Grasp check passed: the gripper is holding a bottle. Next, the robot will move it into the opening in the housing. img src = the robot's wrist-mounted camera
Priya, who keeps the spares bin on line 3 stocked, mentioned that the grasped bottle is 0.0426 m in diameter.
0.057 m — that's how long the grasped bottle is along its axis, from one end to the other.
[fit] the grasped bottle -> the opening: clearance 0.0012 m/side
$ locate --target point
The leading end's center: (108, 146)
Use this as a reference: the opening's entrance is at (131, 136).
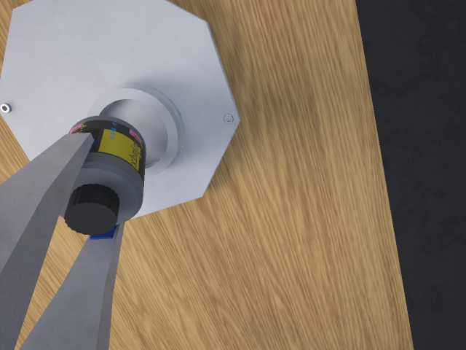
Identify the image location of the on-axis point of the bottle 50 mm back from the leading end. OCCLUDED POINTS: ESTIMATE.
(93, 208)

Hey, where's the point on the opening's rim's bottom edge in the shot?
(136, 170)

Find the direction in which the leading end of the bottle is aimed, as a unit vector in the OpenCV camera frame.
[-0.19, -0.64, 0.75]

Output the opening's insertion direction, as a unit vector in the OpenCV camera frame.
[0.02, -0.36, 0.93]

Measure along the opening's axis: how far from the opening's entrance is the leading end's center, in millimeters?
12.6 mm

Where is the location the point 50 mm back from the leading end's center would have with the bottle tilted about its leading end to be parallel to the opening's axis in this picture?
(59, 178)

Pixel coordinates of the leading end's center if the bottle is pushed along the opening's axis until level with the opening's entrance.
(116, 141)

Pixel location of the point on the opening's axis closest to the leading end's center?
(124, 141)

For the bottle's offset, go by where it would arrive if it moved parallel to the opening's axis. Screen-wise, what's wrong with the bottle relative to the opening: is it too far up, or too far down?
It's too far down on the screen.

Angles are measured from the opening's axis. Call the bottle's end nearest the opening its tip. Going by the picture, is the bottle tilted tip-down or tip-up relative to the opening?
tip-up

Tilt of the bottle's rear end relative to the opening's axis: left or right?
right
